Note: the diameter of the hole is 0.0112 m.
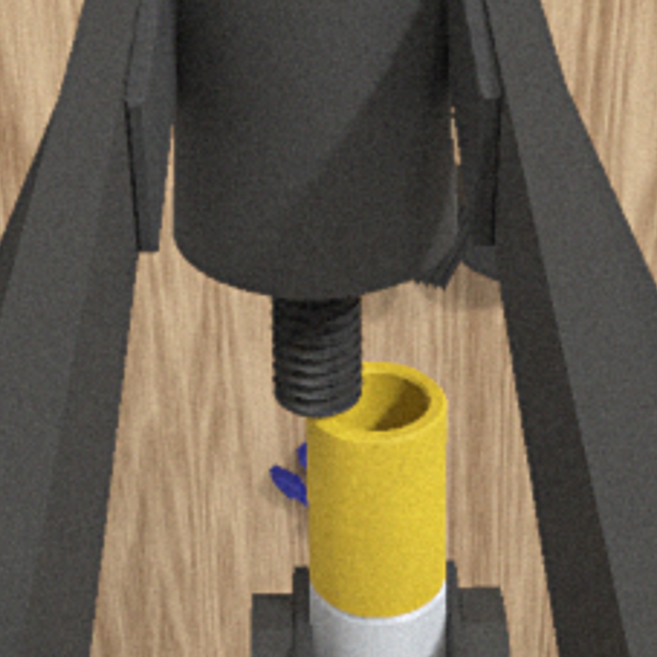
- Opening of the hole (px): (375, 398)
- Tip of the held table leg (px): (318, 392)
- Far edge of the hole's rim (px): (374, 369)
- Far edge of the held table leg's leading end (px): (318, 366)
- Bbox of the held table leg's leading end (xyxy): [274, 366, 362, 419]
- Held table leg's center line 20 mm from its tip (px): (315, 227)
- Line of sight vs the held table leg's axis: 55.1 deg
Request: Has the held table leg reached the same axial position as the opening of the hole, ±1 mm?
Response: Yes
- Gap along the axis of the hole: 0.8 mm
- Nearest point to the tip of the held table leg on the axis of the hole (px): (375, 391)
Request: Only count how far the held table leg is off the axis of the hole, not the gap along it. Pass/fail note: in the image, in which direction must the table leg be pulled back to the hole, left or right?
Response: Right
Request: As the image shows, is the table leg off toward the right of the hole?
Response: No
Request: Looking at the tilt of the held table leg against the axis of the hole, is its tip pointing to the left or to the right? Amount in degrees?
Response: 0.1 deg left
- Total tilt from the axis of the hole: 2.0 deg
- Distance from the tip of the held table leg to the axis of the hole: 6.3 mm
